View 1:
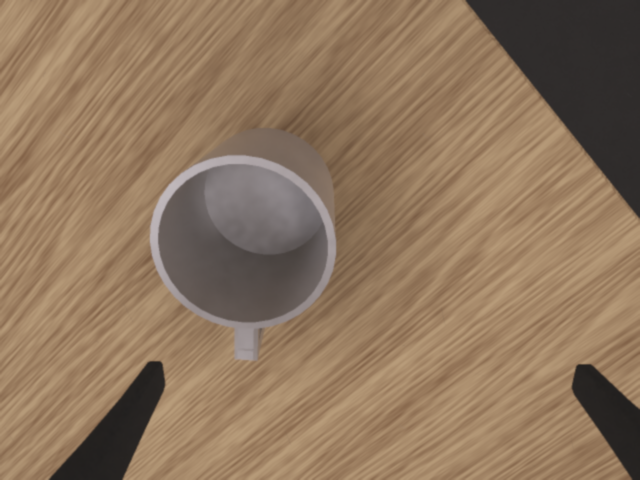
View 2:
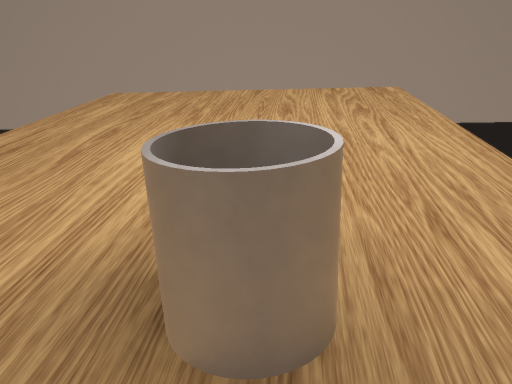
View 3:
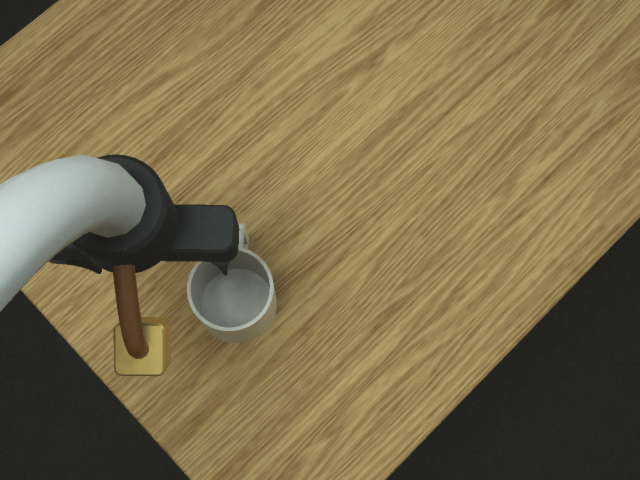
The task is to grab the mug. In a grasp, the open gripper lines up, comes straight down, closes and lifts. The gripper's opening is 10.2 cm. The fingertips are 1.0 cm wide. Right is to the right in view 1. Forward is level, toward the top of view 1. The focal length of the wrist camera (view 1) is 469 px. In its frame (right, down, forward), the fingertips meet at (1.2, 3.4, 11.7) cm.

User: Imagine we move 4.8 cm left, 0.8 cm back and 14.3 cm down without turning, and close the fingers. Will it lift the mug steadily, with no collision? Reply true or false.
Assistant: true
